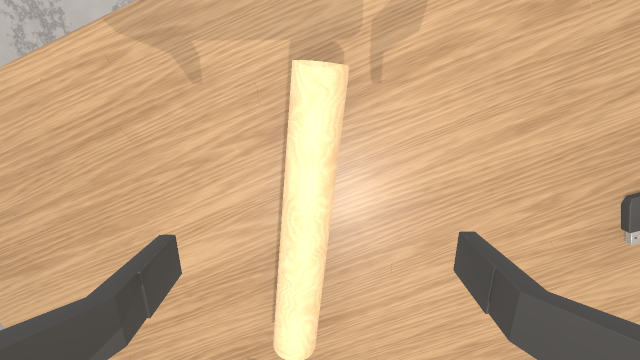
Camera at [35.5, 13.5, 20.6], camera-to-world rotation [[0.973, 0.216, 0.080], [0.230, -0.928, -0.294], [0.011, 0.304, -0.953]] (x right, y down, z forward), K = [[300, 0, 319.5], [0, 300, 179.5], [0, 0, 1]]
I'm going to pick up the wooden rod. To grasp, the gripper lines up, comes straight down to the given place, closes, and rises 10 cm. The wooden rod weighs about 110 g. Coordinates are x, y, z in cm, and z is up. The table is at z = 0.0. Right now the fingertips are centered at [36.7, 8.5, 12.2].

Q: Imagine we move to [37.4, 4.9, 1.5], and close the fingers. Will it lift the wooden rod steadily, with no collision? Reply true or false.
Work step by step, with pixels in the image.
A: Open fingertips: [251, 217] and [379, 216]
Their height above the table: 1.5 cm
Way in: clear.
The fingers overlap it by 1.8 cm from their tips.
Width at the pads: 3.5 cm
Once gripped, the pads press on it about 5° from head-on.
Weight: about 110 g
Center of mass: [305, 224], 0.5 cm horizontally from the middle of where it's gripped
The pads can hold that.
Answer: true
